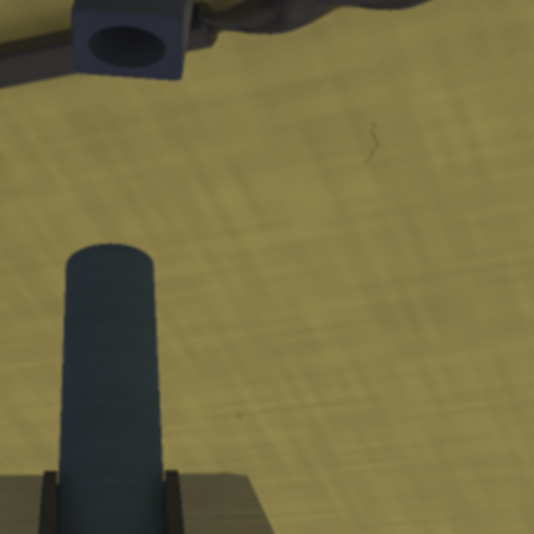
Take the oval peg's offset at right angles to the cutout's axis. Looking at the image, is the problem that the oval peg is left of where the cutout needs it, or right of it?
It's right of it.

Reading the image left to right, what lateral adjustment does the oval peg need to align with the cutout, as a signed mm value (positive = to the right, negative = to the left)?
-2.9 mm

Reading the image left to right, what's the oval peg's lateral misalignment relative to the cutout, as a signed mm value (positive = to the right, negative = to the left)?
+2.9 mm

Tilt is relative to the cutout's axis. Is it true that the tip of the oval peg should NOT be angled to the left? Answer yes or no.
yes

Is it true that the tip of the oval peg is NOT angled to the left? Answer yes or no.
no

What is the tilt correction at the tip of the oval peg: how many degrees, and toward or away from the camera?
9.6° toward the camera

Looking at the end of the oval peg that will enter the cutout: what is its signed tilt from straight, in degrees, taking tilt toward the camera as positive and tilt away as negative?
-9.6°

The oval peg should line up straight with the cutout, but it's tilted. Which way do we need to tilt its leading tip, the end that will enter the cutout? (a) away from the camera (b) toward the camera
b

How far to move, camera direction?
1.4 mm toward the camera.

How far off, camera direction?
1.4 mm too far from the camera.

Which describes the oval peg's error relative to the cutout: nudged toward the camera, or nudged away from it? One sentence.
It's nudged away from the camera.
